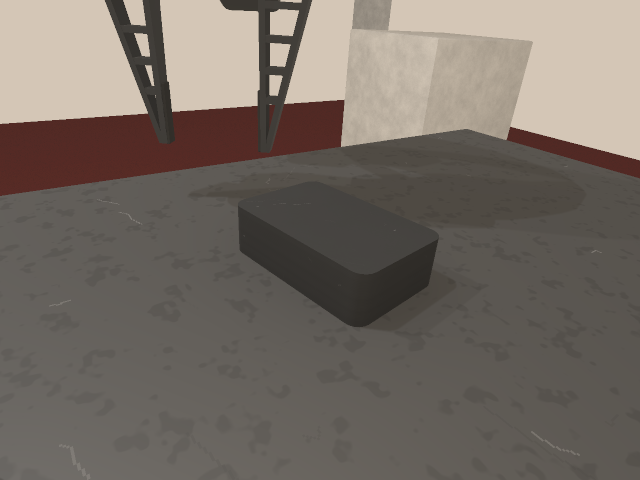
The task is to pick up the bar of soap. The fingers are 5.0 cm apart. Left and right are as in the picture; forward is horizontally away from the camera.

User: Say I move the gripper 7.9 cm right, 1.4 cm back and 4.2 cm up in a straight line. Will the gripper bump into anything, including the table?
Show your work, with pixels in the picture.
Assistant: Path of the gripper's tip: (215, 146) to (365, 79)
Height above the table: 3.2 cm to 7.4 cm
Nothing is in the way.
Answer: No
